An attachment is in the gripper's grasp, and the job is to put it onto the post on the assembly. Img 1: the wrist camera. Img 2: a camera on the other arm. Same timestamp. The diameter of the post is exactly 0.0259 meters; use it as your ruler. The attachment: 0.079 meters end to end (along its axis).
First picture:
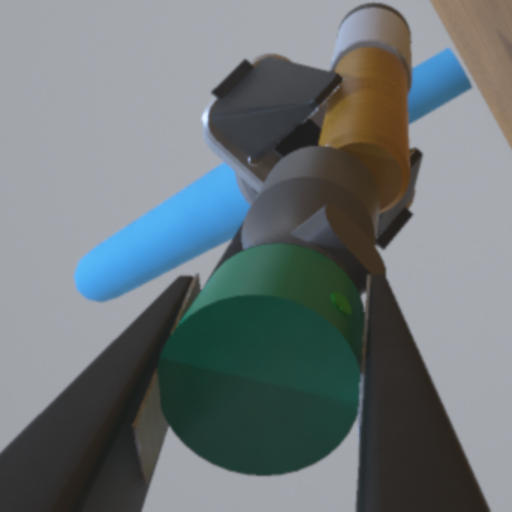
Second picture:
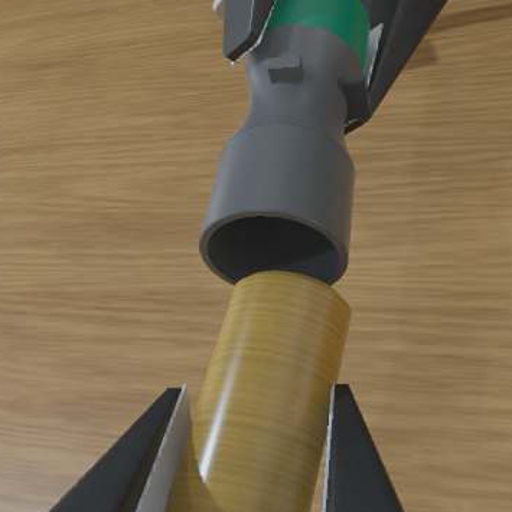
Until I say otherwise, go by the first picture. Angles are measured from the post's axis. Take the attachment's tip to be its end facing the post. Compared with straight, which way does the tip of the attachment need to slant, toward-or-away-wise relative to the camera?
Toward the camera
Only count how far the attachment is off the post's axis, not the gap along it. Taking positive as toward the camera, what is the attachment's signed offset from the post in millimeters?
-6.7 mm
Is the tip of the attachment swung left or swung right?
It's swung right.
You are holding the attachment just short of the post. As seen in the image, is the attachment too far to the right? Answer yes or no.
No
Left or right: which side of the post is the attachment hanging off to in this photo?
left
